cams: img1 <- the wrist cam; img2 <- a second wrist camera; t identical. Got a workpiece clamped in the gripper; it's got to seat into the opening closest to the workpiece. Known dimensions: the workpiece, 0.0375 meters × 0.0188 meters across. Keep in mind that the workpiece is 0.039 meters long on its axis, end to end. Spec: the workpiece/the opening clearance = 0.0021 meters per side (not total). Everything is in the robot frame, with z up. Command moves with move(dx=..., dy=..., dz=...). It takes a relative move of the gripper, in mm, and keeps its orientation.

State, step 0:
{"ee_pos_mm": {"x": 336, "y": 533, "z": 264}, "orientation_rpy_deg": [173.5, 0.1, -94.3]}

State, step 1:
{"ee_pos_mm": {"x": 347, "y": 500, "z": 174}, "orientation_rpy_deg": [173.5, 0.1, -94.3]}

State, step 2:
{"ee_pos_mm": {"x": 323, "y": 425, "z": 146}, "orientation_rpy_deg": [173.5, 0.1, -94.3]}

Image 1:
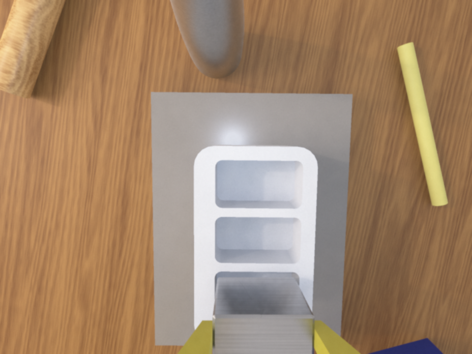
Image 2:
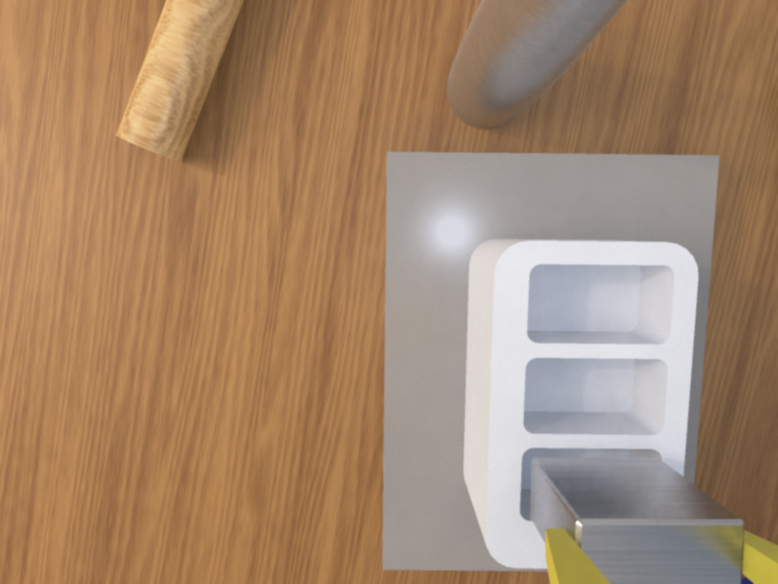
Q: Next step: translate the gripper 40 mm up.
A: move(dx=0, dy=0, dz=40)
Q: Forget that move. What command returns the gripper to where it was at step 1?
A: move(dx=24, dy=75, dz=28)
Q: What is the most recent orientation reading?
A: [173.5, 0.1, -94.3]
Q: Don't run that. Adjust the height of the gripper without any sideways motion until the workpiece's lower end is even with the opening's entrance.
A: move(dx=0, dy=0, dz=-4)
